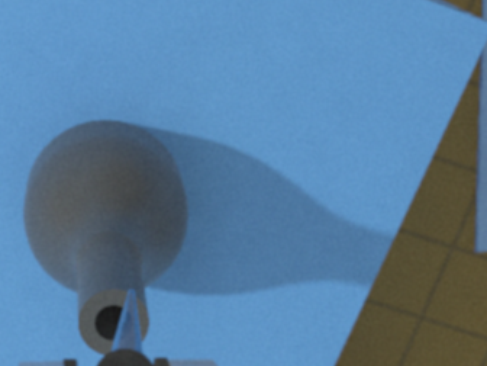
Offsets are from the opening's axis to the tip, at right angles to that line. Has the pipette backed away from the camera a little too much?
No

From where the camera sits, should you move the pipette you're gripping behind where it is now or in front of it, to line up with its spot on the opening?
Behind

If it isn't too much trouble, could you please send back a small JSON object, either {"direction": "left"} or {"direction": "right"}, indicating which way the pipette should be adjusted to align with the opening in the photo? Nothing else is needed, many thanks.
{"direction": "left"}

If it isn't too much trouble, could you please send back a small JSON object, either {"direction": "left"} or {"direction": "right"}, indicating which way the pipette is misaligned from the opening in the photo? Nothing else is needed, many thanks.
{"direction": "right"}

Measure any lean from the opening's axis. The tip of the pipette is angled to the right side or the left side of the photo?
It is angled to the right side.

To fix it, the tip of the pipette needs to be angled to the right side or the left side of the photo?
It needs to be angled to the left side.
